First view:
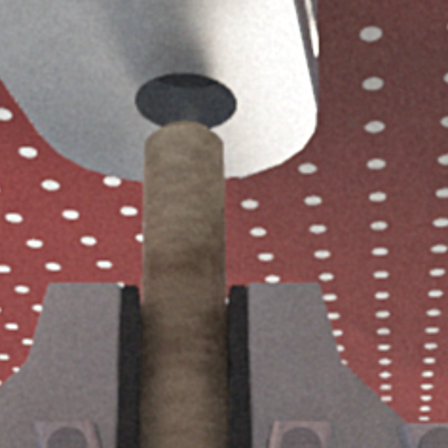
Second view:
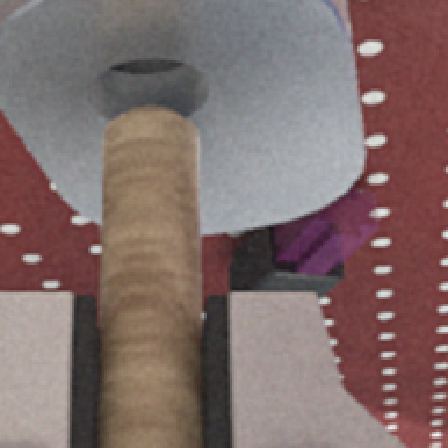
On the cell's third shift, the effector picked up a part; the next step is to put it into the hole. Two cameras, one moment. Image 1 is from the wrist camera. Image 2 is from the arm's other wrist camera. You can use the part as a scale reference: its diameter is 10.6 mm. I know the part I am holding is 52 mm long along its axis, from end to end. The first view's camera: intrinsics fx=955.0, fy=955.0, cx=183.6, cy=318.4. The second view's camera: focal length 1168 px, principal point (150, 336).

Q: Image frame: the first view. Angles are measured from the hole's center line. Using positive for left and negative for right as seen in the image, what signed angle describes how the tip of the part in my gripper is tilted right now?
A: 2.6°
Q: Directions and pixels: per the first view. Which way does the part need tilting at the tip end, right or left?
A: Right
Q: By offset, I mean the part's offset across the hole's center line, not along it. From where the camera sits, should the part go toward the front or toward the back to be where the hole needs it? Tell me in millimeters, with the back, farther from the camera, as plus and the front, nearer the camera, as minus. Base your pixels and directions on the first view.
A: -0.9 mm
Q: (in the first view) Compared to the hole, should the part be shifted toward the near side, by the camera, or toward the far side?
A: Toward the near side, 0.9 mm.
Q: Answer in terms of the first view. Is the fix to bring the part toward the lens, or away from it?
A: Toward the lens, 0.9 mm.
